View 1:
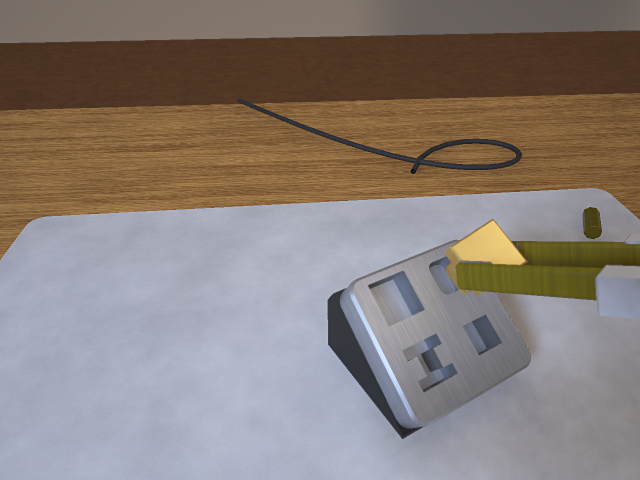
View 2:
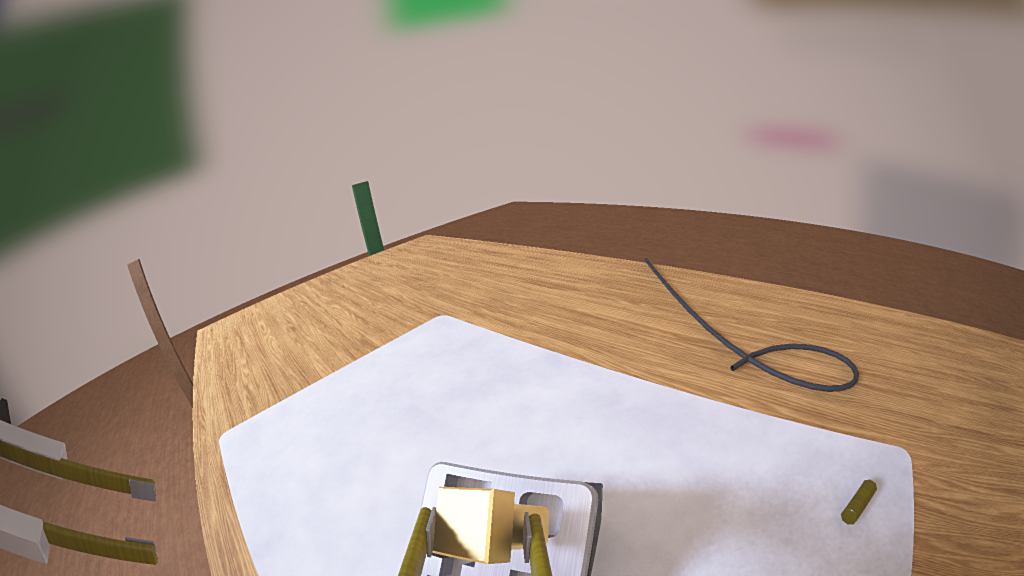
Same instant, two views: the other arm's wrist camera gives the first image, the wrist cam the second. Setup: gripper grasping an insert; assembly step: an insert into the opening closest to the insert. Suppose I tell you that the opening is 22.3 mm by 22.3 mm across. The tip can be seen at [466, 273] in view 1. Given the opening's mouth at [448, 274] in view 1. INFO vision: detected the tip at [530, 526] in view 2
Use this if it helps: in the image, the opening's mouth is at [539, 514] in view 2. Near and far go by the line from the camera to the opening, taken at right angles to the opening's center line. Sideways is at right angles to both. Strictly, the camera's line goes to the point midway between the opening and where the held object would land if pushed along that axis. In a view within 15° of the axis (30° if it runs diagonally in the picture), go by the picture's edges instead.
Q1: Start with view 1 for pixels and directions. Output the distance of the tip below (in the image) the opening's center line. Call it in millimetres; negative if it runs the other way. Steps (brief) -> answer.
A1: Tip at [466, 273], opening at [448, 274]
Gap along the axis ≈ 15.2 mm
Pushed straight in, it lands at [453, 282]
Its miss has a component of 8.8 px down in the image
Scale that way ≈ 1.65 px/mm
Offset = 8.8 / 1.65 = 5.3 mm
So: +5.3
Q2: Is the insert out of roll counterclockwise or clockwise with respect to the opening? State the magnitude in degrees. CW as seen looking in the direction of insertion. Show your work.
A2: Across its tip, its midline runs from [456, 261] to [475, 286]
Matched to the opening, that would run from [458, 260] to [474, 287]
So it's rolled about 7° counterclockwise
So: Counterclockwise, 7°
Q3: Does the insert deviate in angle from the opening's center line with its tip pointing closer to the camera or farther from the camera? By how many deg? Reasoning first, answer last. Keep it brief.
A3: Tip at [466, 273]
30 mm back along its center line: [480, 261]
If it were straight, that would be at [496, 254]
The difference has a component of 14.9 px closer to the camera
At about 1.46 px/mm, that's 14.9 / 1.46 = 10.2 mm
Its rear end leans asin(10.2 / 30) = 20° that way, so its tip points farther from the camera
So: Farther, 20°
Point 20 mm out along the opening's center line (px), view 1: [465, 262]
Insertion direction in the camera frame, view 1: [-0.28, 0.40, 0.87]
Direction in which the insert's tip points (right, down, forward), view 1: [0.04, 0.27, 0.96]
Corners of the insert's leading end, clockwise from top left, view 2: [515, 507], [548, 507], [547, 546], [512, 544]
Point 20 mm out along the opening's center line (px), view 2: [529, 515]
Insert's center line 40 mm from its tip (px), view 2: [470, 523]
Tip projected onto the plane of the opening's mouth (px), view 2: [537, 525]
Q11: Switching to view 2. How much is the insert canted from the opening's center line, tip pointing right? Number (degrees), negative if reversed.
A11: +20
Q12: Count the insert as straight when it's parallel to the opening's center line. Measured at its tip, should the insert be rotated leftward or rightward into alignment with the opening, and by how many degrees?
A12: Leftward, 20°
